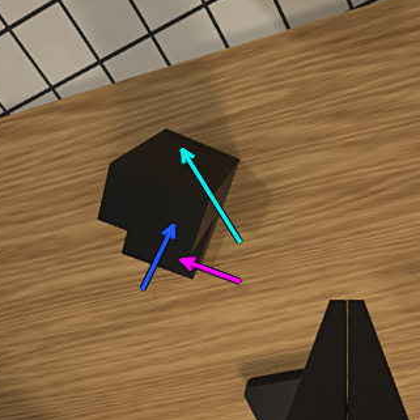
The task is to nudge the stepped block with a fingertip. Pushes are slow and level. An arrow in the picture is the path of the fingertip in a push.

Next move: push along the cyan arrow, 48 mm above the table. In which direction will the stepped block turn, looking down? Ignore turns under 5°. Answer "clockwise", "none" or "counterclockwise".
counterclockwise
